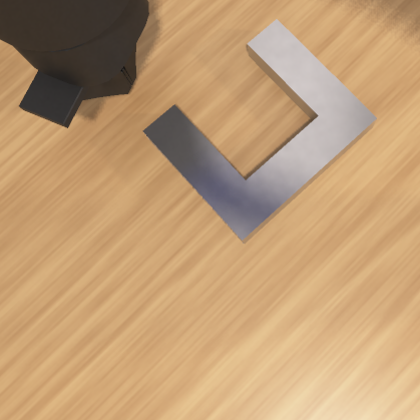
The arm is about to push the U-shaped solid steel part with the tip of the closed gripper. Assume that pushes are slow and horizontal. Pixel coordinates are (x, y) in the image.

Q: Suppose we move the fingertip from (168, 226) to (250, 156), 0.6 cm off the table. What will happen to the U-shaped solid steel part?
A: It slides along with almost no turn.
